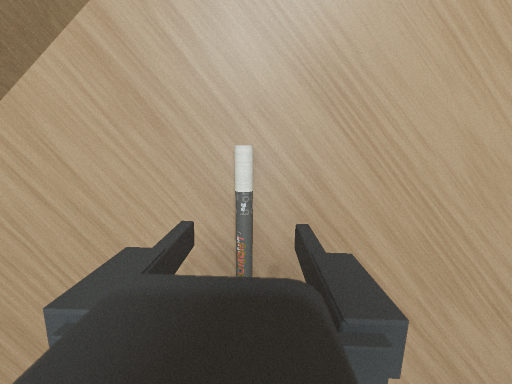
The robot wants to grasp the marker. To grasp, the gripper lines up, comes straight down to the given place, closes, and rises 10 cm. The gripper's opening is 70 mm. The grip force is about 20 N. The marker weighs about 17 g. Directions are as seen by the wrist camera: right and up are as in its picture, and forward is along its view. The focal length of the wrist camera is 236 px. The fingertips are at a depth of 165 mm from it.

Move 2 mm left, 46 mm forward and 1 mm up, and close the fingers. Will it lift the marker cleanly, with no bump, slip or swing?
No

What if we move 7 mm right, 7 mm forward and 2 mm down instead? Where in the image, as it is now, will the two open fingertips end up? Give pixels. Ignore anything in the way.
(206, 235) and (303, 237)

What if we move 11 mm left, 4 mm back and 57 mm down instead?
(176, 317) and (279, 321)

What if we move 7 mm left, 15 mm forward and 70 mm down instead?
(191, 321) and (282, 324)
